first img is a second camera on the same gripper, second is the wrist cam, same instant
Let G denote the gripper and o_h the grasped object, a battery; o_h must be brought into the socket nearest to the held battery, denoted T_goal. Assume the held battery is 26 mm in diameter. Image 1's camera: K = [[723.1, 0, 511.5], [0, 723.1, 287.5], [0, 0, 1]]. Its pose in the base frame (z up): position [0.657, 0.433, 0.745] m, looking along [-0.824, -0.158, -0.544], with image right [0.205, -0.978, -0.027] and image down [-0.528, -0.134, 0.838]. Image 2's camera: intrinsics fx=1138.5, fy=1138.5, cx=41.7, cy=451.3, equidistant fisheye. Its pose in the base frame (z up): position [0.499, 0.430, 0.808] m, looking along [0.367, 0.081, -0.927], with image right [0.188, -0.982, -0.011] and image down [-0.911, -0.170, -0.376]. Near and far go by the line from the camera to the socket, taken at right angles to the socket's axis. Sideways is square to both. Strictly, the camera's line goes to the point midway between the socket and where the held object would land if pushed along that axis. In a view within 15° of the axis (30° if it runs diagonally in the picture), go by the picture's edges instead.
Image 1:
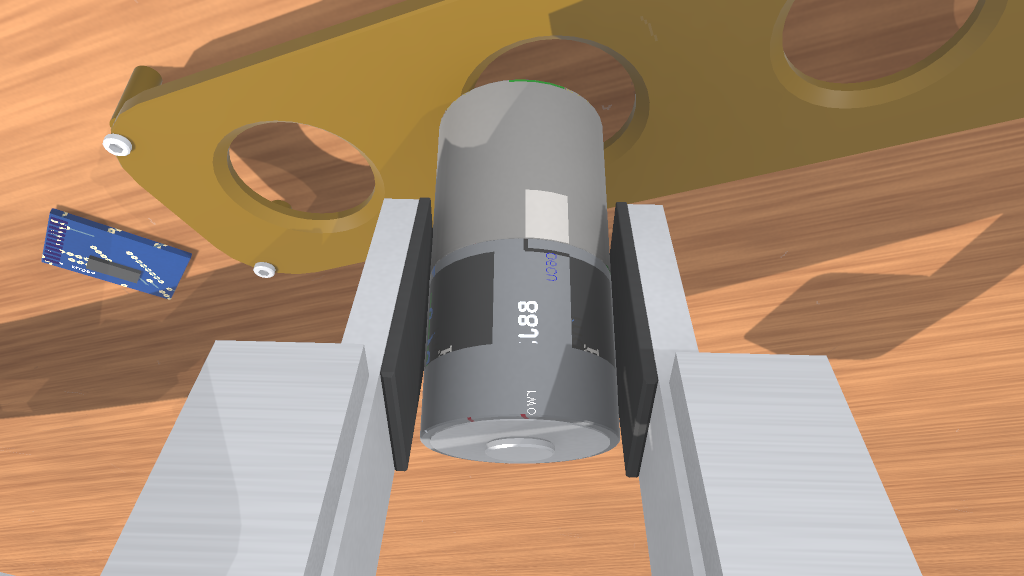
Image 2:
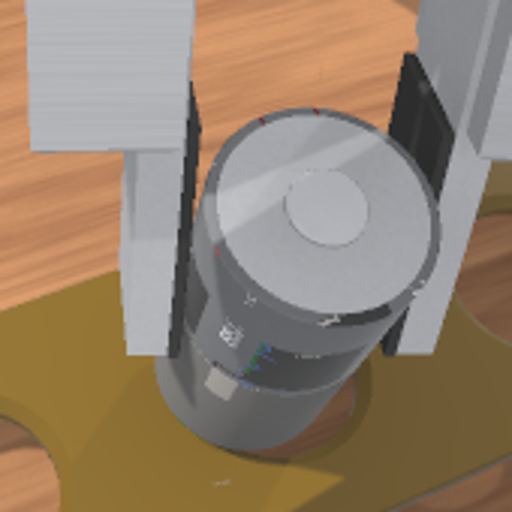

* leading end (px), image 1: [520, 133]
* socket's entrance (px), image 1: [553, 114]
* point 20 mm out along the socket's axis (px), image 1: [554, 211]
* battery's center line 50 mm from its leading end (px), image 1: [519, 444]
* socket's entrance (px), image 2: [273, 370]
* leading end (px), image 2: [243, 365]
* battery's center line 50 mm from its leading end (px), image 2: [326, 210]
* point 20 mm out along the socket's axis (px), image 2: [298, 304]
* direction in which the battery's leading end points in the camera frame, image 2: [-0.01, 0.25, 0.97]
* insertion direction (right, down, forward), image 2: [0.01, 0.38, 0.93]
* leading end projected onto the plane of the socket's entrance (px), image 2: [239, 375]
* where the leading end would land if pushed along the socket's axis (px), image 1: [521, 117]
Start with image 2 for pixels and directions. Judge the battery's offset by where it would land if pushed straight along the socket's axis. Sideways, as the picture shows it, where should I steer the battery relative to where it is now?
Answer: Further right
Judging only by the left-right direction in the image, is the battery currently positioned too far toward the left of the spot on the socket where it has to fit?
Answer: Yes
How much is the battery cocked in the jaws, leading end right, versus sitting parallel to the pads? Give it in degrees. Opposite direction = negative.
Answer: -1
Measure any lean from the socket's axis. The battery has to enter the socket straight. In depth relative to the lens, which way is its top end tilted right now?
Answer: Toward the lens
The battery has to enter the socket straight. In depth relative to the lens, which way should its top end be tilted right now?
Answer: Away from the lens
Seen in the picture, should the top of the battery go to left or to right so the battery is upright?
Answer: left
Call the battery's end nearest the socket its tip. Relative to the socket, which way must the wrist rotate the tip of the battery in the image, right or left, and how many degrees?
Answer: Right, 4 degrees
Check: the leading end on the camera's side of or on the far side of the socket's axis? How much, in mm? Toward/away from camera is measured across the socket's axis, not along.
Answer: camera's side, 3 mm
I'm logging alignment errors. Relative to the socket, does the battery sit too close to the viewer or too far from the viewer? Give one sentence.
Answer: It sits too close to the viewer.
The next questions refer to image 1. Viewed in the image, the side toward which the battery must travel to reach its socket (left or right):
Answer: Right
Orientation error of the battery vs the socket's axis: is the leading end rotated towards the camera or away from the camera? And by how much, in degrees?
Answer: towards, 7°
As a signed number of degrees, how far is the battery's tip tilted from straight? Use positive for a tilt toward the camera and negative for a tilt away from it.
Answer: +7°
